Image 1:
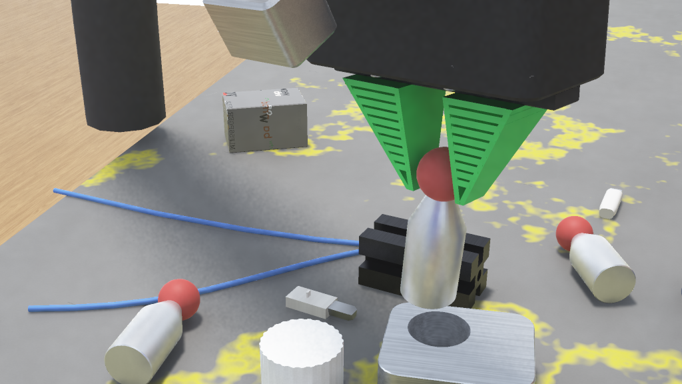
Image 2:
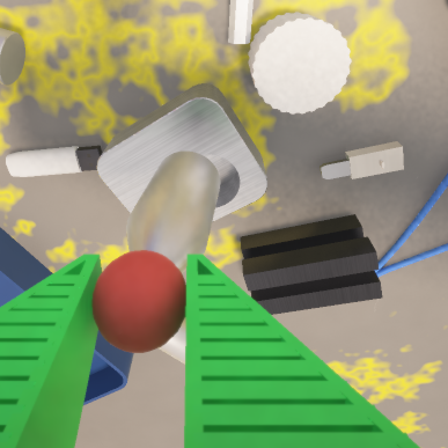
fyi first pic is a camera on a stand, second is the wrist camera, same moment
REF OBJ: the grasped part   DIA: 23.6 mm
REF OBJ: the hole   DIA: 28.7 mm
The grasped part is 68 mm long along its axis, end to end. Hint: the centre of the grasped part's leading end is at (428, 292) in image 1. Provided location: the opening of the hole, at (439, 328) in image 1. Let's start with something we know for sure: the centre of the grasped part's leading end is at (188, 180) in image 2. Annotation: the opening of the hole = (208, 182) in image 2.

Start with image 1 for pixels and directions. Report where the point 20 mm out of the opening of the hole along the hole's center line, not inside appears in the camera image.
(441, 291)
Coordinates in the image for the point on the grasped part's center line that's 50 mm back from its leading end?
(441, 189)
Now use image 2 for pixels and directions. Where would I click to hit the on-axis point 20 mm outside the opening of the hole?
(207, 207)
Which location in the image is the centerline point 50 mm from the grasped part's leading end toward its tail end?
(149, 276)
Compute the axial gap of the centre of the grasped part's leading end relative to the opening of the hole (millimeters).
30.6 mm
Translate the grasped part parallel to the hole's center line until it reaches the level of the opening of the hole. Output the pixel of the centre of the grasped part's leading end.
(194, 145)
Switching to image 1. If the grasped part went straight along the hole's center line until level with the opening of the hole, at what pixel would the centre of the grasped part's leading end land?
(424, 352)
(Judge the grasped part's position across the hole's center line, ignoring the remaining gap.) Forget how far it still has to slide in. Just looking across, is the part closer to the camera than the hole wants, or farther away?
closer
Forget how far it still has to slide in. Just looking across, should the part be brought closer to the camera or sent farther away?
farther away
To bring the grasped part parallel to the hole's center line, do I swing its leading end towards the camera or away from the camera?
Towards
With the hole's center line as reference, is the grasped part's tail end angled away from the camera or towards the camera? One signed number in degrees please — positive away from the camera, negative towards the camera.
-5
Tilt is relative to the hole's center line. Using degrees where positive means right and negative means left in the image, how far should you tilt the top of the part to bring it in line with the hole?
-4°
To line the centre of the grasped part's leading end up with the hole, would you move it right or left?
Right
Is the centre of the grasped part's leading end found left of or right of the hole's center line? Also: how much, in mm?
Left, 5.7 mm
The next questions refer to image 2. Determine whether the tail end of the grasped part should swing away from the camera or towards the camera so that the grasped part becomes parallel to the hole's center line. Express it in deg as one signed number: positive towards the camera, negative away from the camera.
-1
